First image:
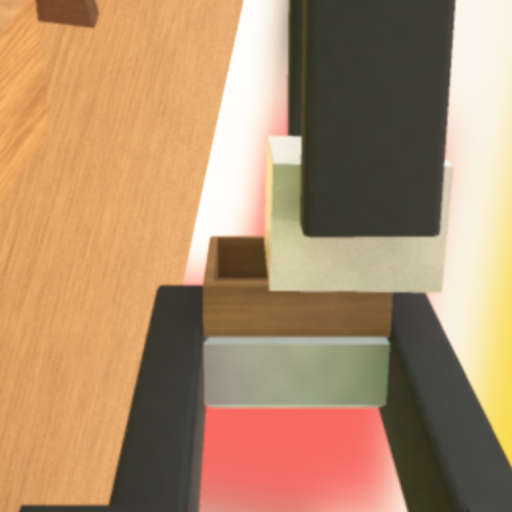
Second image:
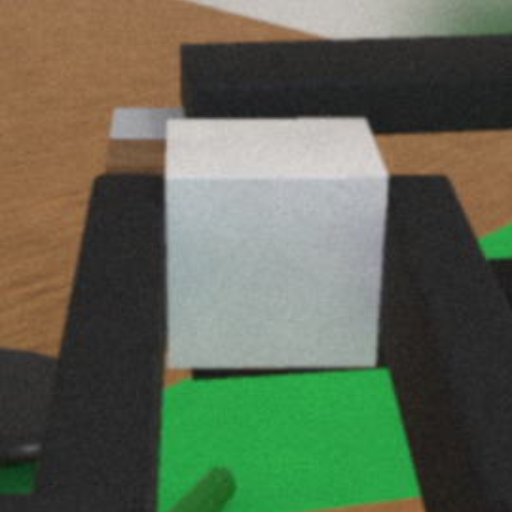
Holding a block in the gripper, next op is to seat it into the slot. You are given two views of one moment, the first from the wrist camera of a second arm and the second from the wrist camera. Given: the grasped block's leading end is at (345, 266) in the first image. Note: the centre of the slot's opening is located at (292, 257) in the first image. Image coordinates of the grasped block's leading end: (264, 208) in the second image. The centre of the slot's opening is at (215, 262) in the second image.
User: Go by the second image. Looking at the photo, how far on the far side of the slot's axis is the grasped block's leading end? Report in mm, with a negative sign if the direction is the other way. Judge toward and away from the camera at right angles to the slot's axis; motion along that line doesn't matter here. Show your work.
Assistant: The second image: leading end at (264, 208), slot at (215, 262)
The first image: leading end at (345, 266), slot at (292, 257)
Let g be the gap along the axis, d the offset away from the second image's camera, and s the offset to the right in the second image
s ≈ 9.1 mm
In the second image it looks -8.8 mm out along the axis: 0.47 g + 0.88 d - 0.04 s = -8.8
In the first image it looks -1.6 mm out along the axis: 0.96 g - 0.04 d - 0.28 s = -1.6
Solving: g = 0.6 mm, d = -9.9 mm
Answer: -9.9
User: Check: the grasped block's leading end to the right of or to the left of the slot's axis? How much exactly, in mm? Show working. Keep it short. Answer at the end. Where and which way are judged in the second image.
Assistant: Leading end at (264, 208), slot at (215, 262)
Gap along the axis ≈ 0.5 mm
Pushed straight in, it lands at (264, 207)
Its miss has a component of 52.5 px right
Scale that way ≈ 5.76 px/mm
Offset = 52.5 / 5.76 = 9.1 mm
Answer: right, 9.1 mm
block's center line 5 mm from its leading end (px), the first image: (346, 243)
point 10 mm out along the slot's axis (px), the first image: (293, 212)
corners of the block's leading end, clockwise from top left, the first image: (264, 243), (408, 245), (441, 293), (269, 291)
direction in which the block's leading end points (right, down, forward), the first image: [-0.01, 0.95, 0.31]
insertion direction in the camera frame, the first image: [0.00, 0.95, 0.31]
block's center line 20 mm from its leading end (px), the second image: (272, 262)
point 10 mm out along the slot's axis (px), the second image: (216, 290)
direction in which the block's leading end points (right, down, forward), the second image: [-0.03, -0.39, 0.92]
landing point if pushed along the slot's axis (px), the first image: (345, 268)
